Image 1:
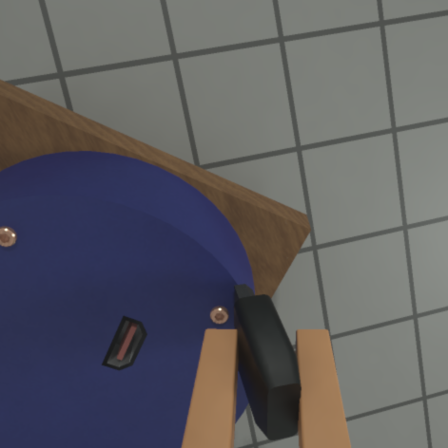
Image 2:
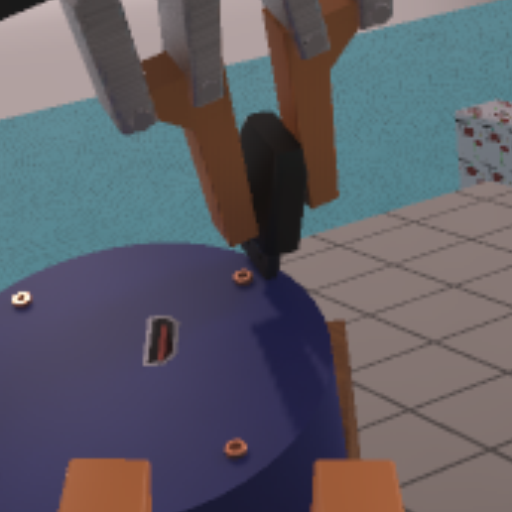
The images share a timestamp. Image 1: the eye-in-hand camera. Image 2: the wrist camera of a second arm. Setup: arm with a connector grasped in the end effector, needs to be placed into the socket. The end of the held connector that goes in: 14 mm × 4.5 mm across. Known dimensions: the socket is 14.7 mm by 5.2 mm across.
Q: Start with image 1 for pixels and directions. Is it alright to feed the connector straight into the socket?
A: Not yet. Swing the connector's tail end 12° to the left and 4° toward the viewer, pivoting on its tip. Twist it 27° clockwise, as seen from its tail end. Shift the connector 2.8 cm to the left and 1.6 cm away from the viewer. Then slide it straight in.
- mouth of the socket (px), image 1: (126, 345)
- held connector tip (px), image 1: (243, 306)
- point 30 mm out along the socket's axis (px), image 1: (106, 431)
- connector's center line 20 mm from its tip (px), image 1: (264, 361)
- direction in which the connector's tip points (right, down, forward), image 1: [-0.26, -0.58, 0.77]
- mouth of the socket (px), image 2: (161, 339)
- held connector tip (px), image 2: (261, 261)
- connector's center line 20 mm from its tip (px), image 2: (268, 189)
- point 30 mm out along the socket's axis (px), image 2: (135, 230)
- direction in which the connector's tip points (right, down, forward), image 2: [-0.07, 0.75, 0.66]
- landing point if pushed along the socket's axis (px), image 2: (261, 264)
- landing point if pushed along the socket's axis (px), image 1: (243, 303)
